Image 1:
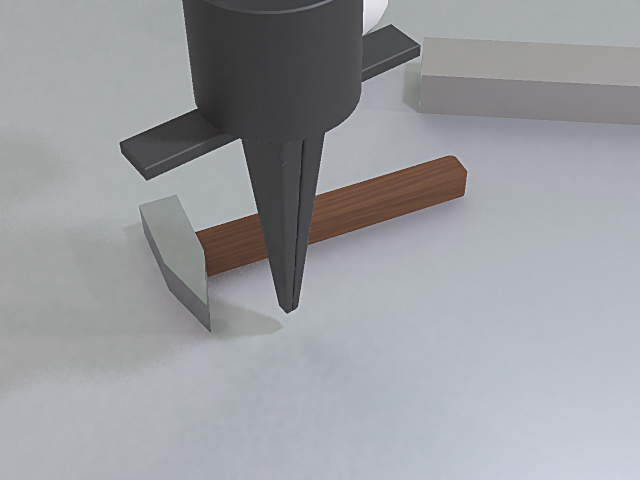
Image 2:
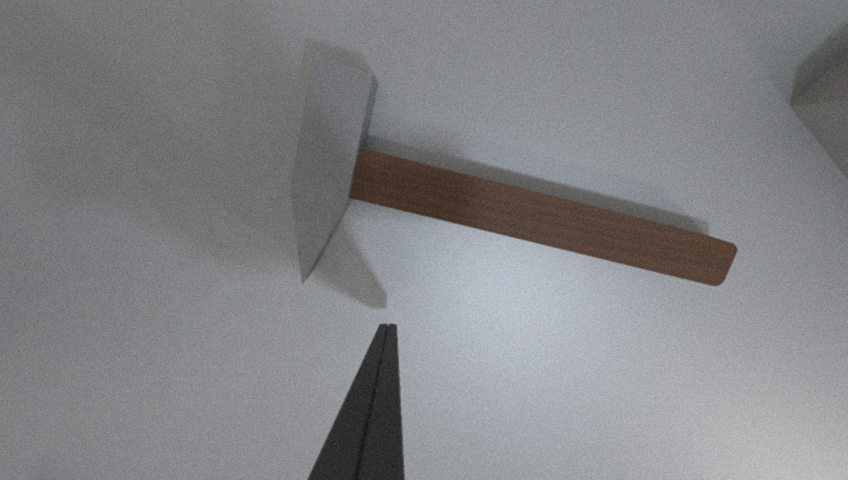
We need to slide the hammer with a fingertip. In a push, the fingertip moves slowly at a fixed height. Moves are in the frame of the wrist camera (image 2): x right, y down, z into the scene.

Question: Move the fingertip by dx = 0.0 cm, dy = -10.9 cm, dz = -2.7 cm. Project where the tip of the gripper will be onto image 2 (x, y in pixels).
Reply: (382, 20)

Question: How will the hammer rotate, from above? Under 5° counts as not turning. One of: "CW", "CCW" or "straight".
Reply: straight

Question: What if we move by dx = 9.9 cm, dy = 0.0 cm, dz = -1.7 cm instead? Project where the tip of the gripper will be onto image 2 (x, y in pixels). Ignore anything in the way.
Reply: (659, 340)

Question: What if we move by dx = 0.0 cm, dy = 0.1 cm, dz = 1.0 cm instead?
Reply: (390, 327)

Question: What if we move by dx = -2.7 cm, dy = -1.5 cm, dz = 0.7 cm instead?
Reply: (325, 289)
